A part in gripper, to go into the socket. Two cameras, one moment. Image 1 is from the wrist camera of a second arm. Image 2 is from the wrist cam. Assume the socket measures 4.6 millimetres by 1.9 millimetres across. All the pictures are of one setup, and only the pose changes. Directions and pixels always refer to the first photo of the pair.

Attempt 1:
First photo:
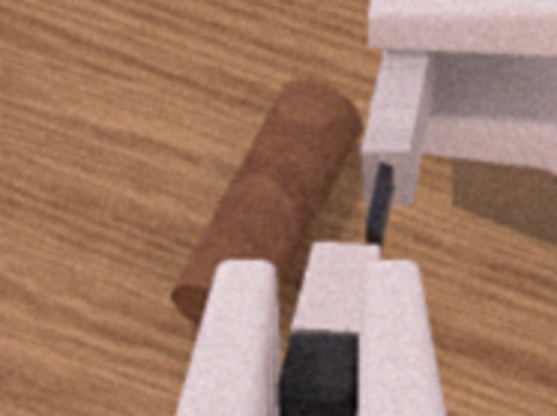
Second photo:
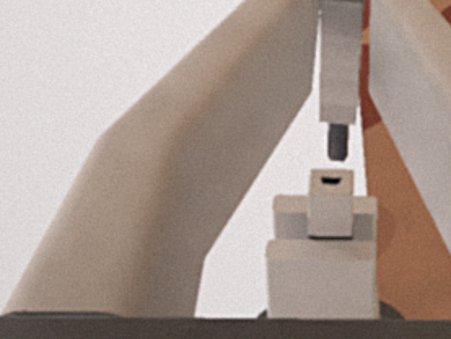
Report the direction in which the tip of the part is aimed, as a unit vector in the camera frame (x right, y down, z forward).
[-0.11, 0.62, -0.78]

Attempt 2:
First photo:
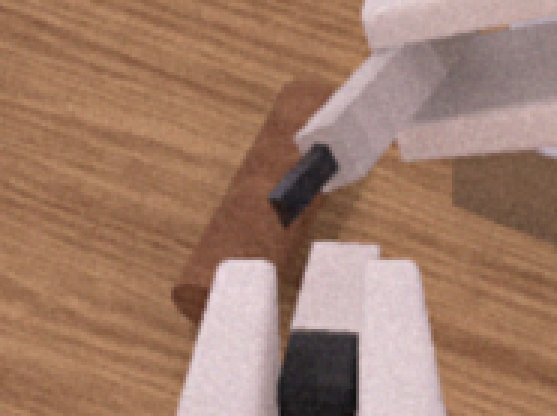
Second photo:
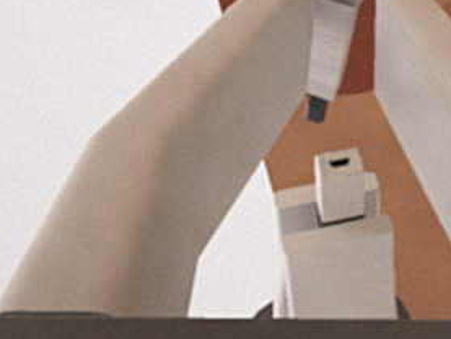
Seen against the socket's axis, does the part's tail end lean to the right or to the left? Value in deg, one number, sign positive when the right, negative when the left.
14
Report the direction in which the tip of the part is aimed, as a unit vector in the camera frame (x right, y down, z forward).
[-0.33, 0.53, -0.78]
